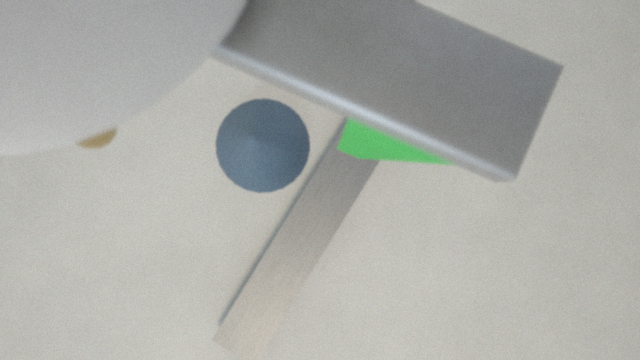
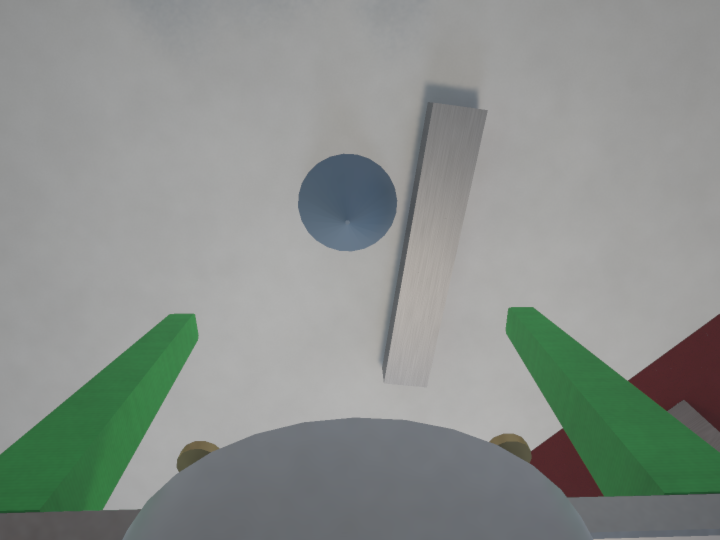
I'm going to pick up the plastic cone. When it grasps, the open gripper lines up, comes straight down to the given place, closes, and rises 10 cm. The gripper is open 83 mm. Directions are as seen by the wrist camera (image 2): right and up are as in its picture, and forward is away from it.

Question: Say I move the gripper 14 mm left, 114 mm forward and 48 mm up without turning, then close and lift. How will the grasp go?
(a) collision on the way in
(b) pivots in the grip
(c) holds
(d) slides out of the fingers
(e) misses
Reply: d

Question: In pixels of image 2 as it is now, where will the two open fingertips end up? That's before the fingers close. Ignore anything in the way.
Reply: (249, 206) and (407, 203)

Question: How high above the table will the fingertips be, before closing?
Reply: 30 mm
